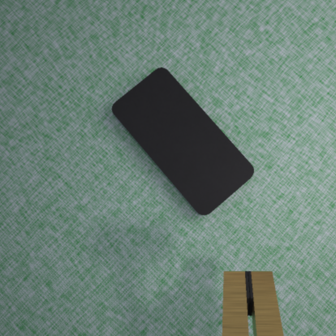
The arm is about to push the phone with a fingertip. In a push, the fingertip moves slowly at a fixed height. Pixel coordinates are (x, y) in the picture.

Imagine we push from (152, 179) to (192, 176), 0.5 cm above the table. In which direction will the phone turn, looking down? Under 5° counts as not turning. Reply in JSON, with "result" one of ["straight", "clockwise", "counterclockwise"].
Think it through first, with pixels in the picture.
In the picture, it goes mostly right.
The center of mass is at (182, 140).
The push's line passes below the center of mass.
Pushing right, below the center of mass, turns it counterclockwise.
Answer: {"result": "counterclockwise"}
